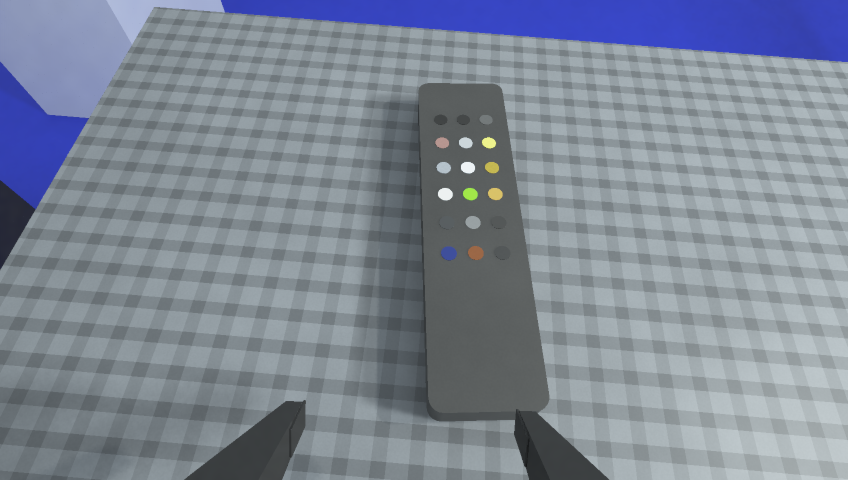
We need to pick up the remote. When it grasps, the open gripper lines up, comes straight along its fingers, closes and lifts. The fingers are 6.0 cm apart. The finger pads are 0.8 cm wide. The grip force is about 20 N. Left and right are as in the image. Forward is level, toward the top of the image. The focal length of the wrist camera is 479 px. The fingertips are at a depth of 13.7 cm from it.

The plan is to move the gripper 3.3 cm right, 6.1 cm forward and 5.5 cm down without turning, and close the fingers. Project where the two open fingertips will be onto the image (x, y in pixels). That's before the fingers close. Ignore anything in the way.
(417, 293) and (549, 299)

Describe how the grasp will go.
It's held firmly, and lifts cleanly.

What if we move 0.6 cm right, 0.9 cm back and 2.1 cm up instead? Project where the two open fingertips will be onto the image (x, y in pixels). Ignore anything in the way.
(308, 434) and (558, 445)

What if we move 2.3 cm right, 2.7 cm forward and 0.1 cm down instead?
(391, 324) and (579, 333)

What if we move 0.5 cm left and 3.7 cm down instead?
(309, 432) and (479, 439)

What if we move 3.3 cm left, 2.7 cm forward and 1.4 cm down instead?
(226, 335) and (403, 343)

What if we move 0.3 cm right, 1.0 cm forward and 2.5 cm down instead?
(330, 397) and (506, 404)
